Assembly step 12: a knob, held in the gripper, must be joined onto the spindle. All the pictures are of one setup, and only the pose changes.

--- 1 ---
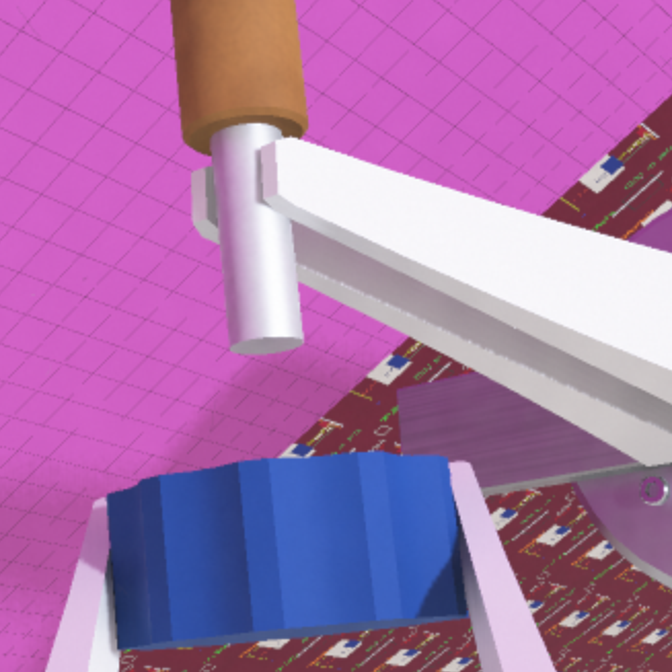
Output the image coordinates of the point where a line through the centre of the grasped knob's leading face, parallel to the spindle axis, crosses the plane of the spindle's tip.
(266, 345)

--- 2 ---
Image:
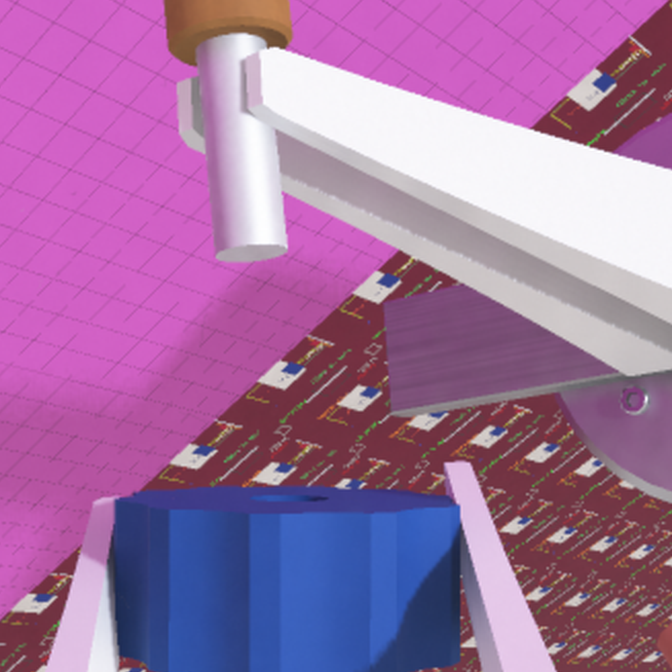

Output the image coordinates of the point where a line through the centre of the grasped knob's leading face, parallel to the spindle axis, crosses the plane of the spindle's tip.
(263, 246)

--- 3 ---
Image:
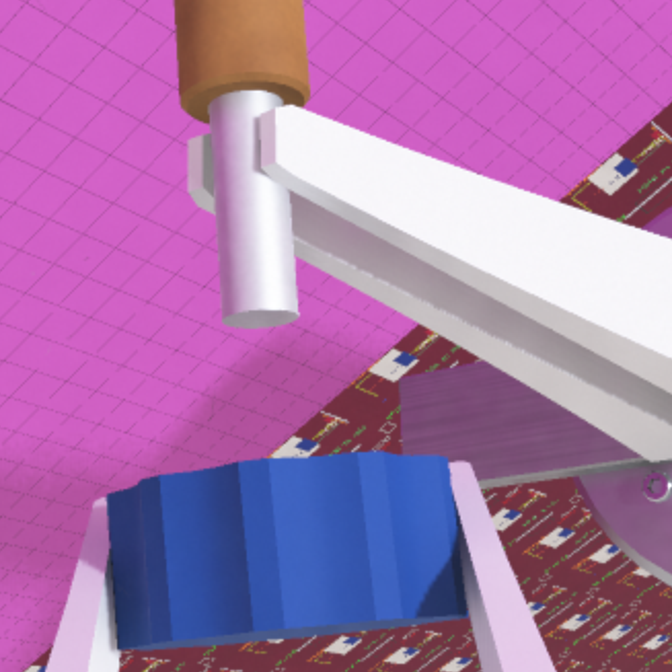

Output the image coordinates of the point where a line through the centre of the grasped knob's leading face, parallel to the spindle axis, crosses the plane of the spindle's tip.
(269, 329)

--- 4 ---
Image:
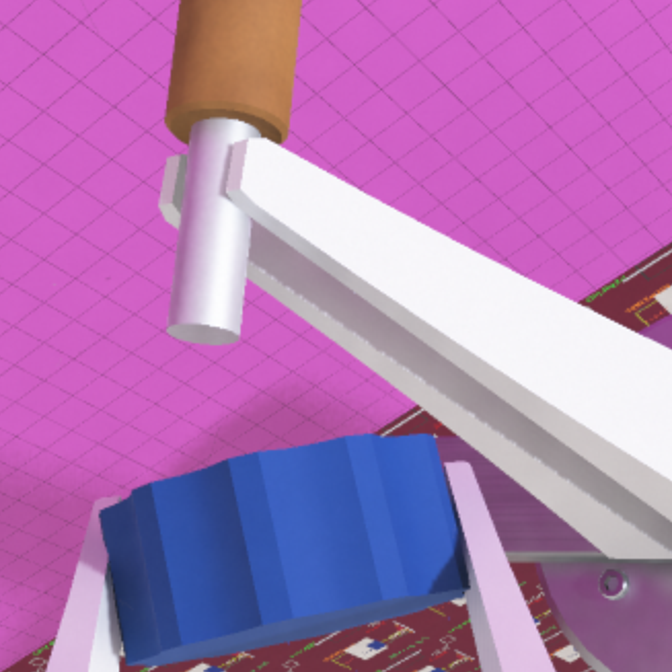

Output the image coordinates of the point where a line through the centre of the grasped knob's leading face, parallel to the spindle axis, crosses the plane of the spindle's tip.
(284, 338)

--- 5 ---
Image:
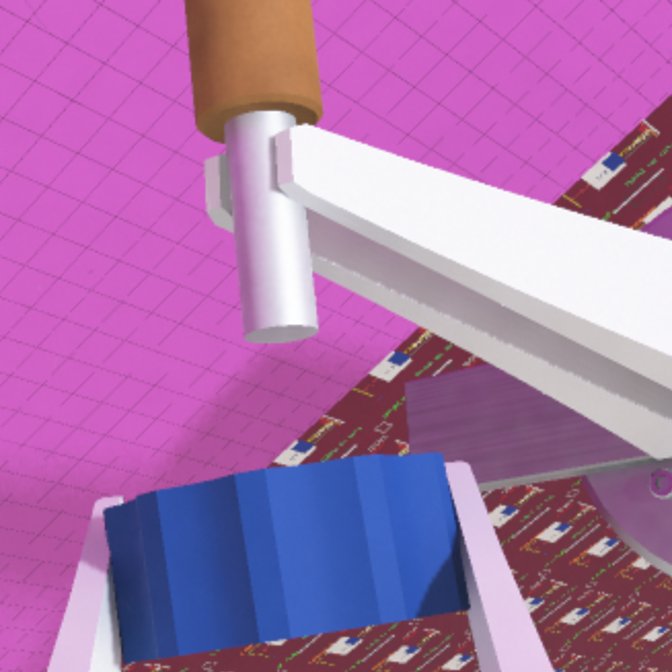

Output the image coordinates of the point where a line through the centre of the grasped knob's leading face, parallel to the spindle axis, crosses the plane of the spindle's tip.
(261, 339)

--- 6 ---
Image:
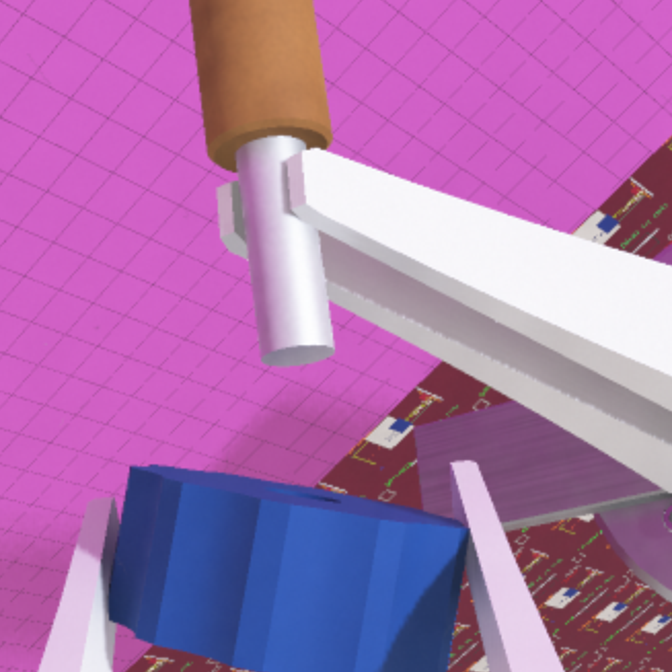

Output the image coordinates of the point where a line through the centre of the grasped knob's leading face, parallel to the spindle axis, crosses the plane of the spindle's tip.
(284, 358)

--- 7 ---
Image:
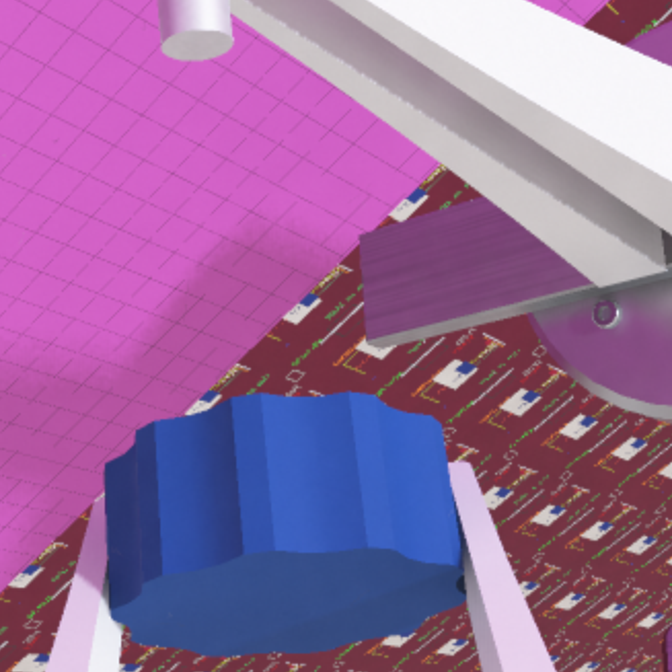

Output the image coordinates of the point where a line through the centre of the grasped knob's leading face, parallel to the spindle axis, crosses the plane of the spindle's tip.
(236, 53)

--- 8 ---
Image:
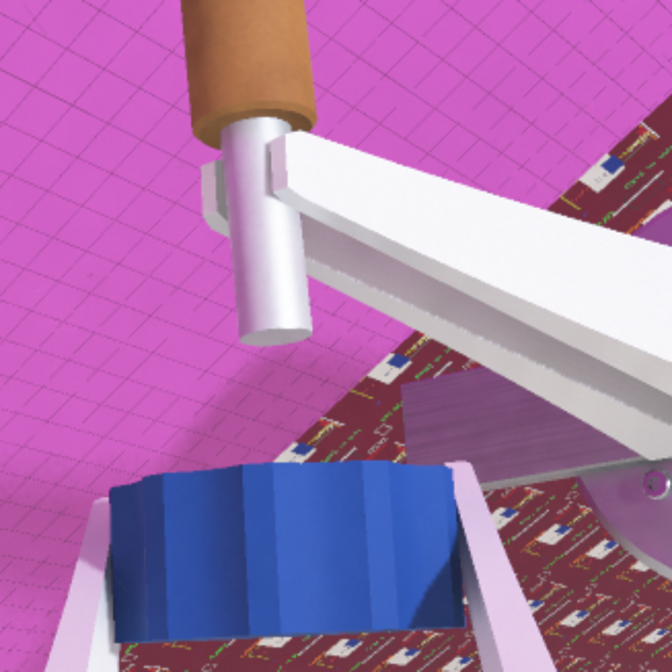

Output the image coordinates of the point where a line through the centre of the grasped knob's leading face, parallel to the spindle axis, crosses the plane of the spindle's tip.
(268, 334)
